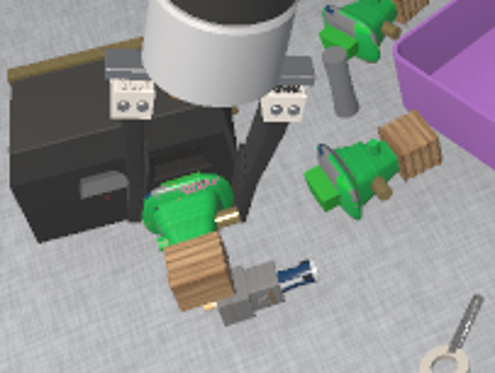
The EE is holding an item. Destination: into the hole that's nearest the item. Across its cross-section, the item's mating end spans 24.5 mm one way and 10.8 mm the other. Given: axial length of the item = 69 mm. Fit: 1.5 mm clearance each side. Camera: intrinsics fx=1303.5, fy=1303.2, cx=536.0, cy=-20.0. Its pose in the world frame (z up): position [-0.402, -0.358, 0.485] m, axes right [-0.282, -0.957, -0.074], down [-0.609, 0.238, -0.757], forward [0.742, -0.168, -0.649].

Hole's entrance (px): (179, 163)
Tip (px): (183, 184)
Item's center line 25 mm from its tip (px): (190, 221)
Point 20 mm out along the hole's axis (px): (182, 192)
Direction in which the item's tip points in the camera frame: [-0.33, -0.60, 0.73]
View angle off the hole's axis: 45 degrees
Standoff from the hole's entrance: 0.0147 m
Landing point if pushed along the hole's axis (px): (181, 163)
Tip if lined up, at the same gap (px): (181, 184)
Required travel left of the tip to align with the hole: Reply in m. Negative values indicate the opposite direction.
+0.0008
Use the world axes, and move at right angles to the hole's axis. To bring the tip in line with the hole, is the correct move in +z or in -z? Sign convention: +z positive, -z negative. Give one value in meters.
+0.0004
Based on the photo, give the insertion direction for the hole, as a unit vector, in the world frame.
[1.00, 0.00, 0.00]
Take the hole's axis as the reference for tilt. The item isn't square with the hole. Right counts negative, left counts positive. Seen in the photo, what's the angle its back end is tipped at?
-3°
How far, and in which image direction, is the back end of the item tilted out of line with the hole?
3° to the right
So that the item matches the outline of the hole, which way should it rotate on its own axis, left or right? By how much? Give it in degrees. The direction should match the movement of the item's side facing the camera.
1 degree right
